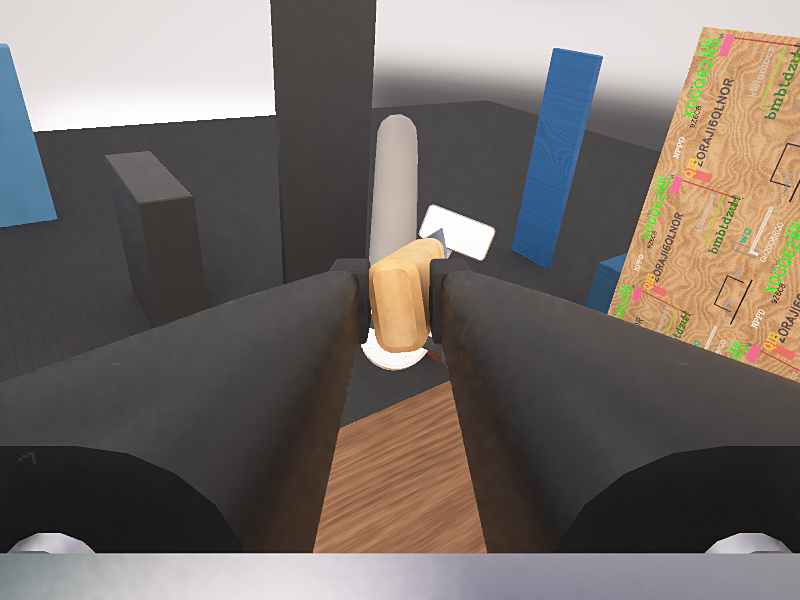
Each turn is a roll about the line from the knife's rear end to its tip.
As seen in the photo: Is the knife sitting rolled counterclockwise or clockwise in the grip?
counterclockwise
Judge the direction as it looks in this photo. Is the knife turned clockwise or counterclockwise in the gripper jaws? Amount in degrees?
counterclockwise, 8°
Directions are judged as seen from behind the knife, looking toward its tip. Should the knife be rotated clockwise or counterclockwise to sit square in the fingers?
clockwise
